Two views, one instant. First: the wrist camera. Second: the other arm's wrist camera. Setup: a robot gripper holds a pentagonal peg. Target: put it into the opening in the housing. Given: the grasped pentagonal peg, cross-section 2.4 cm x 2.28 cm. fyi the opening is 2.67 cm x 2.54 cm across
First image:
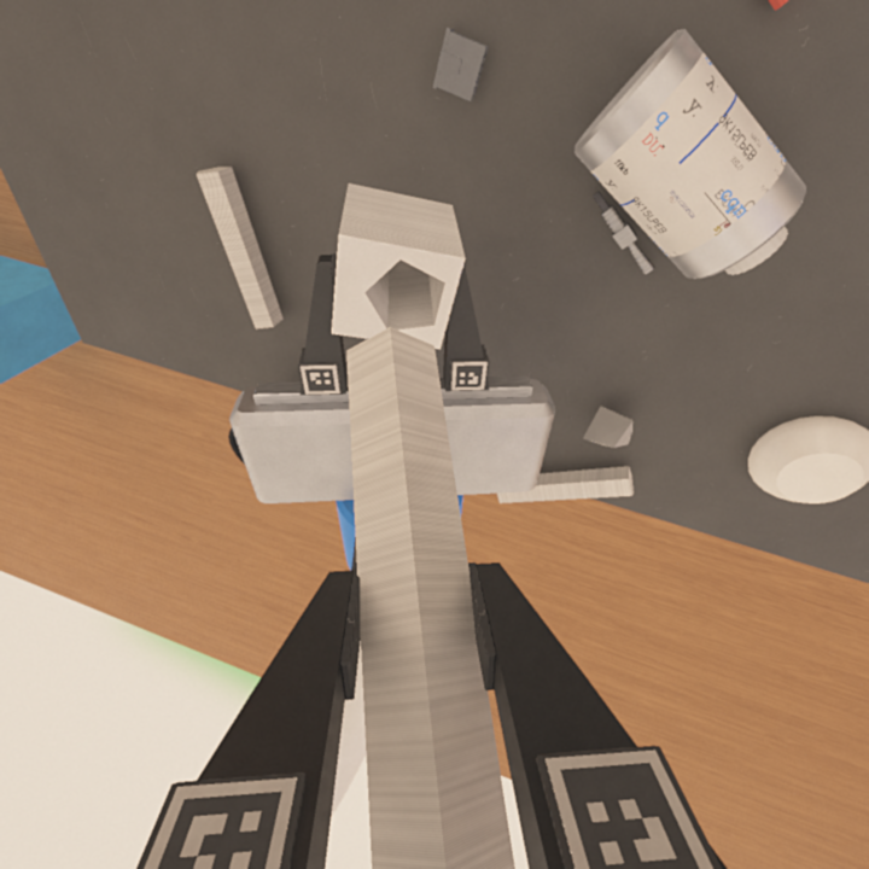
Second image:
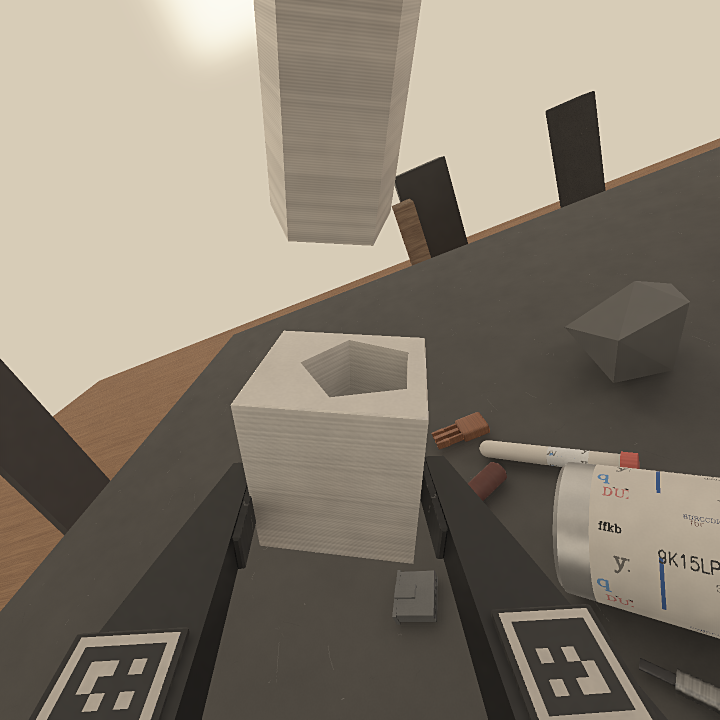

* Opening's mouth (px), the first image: (406, 299)
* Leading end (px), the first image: (391, 356)
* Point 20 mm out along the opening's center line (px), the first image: (408, 333)
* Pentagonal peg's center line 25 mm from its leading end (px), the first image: (399, 435)
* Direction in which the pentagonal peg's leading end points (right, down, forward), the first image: [-0.12, -0.89, 0.45]
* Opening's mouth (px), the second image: (358, 366)
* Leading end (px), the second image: (331, 216)
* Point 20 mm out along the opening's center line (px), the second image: (358, 282)
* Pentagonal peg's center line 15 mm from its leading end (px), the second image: (334, 129)
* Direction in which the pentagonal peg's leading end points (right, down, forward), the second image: [-0.09, 0.70, 0.71]
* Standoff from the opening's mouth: 32.9 mm
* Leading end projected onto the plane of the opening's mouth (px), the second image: (336, 364)
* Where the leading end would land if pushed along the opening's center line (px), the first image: (391, 296)

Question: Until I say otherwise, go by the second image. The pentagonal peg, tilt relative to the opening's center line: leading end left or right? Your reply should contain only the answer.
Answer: Left

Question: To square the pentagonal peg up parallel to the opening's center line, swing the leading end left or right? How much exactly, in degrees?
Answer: 4.5° right

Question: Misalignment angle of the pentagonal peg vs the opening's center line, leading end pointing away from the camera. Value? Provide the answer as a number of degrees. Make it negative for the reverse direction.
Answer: 16.6

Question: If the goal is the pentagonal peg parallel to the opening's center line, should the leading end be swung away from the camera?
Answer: No

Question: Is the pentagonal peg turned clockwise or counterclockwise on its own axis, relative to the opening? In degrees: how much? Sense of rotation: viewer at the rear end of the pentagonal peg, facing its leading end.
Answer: 7.2° clockwise

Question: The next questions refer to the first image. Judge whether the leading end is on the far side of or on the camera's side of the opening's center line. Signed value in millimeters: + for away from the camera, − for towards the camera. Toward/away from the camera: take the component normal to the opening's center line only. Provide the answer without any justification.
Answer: -1.0

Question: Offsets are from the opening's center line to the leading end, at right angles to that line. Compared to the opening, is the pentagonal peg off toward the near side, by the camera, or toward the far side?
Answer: Toward the near side, 1.0 mm.

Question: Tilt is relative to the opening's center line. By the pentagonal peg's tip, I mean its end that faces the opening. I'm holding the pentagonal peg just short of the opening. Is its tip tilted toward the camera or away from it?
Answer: Toward the camera.

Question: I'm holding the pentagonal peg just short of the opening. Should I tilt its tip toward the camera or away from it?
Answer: Away from the camera.

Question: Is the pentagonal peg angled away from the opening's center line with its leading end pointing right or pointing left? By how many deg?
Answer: 4.2° left

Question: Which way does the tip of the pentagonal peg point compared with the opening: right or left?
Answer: Left
